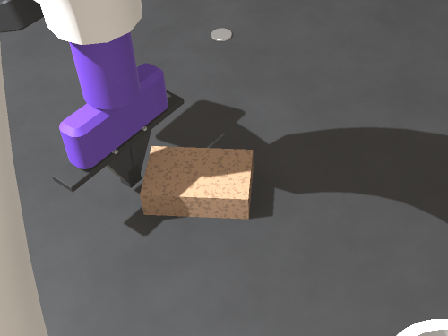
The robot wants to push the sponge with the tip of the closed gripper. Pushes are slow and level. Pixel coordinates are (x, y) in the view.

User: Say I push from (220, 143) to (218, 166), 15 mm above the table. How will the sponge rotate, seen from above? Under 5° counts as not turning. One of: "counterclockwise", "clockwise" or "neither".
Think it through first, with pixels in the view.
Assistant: In the view, it goes mostly down.
The center of mass is at (199, 181).
The push's line passes right of the center of mass.
Pushing down, right of the center of mass, turns it clockwise.
Answer: clockwise
